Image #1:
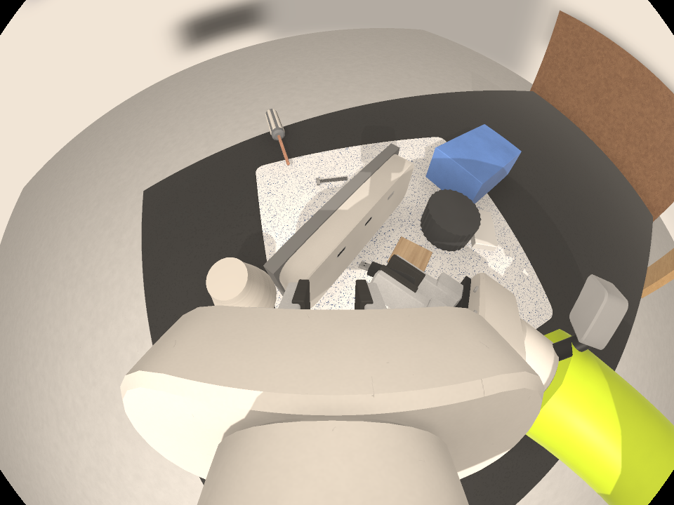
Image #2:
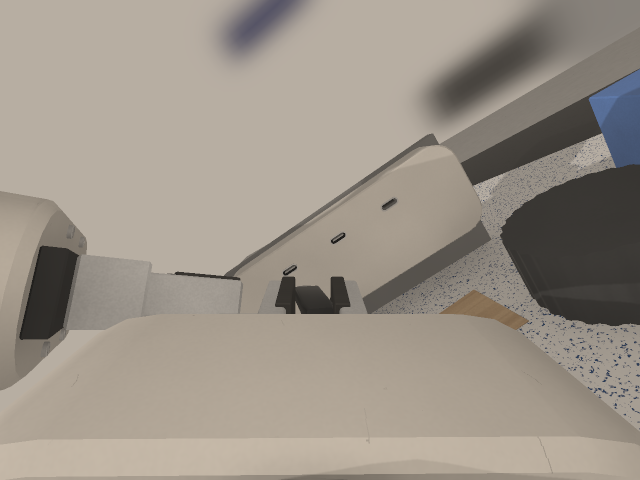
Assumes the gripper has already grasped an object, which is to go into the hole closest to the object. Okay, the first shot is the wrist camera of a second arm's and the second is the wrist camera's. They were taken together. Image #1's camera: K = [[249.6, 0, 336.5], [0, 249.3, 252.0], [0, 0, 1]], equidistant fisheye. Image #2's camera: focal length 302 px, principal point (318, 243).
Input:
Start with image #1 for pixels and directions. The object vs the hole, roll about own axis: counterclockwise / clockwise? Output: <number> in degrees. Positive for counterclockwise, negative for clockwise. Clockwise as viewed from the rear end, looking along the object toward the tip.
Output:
-35
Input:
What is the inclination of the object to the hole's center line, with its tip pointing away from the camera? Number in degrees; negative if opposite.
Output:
-5
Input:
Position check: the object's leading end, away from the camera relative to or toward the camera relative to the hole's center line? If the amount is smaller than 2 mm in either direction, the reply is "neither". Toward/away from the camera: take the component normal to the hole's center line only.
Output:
Away
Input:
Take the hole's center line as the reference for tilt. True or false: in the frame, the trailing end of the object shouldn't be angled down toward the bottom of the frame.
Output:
False
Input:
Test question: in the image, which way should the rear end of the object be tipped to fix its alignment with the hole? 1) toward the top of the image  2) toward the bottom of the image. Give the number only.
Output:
2
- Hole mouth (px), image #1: (341, 252)
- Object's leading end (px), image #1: (360, 264)
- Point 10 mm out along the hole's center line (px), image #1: (353, 260)
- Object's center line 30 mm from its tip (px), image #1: (400, 279)
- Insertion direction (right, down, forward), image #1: [-0.79, -0.54, 0.30]
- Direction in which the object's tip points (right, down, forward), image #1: [-0.91, -0.34, 0.22]
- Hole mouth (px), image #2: (289, 270)
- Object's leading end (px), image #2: (303, 287)
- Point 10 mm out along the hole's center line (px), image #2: (288, 277)
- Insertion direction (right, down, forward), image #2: [-0.02, -0.27, 0.96]
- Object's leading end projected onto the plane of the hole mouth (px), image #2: (304, 278)
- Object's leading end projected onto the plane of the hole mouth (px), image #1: (344, 253)
